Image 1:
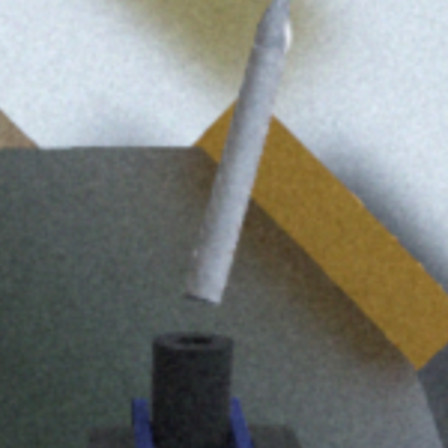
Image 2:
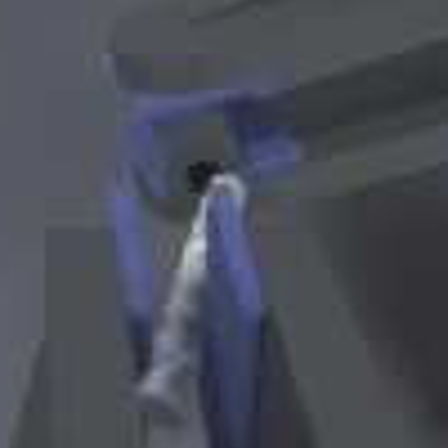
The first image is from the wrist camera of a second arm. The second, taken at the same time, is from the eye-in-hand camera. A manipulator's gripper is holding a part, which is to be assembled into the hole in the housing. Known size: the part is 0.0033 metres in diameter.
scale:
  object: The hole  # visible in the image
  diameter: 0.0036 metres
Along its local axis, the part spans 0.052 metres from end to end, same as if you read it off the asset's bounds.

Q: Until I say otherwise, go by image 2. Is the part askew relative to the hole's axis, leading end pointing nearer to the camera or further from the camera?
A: further
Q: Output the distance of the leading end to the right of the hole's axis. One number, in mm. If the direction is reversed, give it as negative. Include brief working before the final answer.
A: Leading end at [226, 191], hole at [203, 178]
Gap along the axis ≈ 3.8 mm
Pushed straight in, it lands at [220, 172]
Its miss has a component of 18.1 px to the right
Scale that way ≈ 10.85 px/mm
Offset = 18.1 / 10.85 = 1.7 mm
=> 1.7
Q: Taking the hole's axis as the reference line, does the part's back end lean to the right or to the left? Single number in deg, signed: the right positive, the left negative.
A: -8
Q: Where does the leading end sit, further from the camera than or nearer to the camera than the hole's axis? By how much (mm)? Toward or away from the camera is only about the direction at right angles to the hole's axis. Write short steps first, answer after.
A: Image 2: leading end at [226, 191], hole at [203, 178]
Image 1: leading end at [200, 301], hole at [193, 340]
Let g be the gap along the axis, d the offset away from image 2's camera, and s the offset to the right in image 2
s ≈ 1.7 mm
In image 2 it looks 1.6 mm out along the axis: 0.46 g + 0.89 d - 0.01 s = 1.6
In image 1 it looks 3.4 mm out along the axis: 0.98 g - 0.04 d - 0.21 s = 3.4
Solving: g = 3.8 mm, d = -0.2 mm
=> nearer, 0.2 mm
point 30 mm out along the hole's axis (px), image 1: [199, 3]
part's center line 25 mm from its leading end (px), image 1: [273, 36]
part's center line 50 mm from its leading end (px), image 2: [162, 395]
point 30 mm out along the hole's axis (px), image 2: [252, 359]
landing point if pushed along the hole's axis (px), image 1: [198, 344]
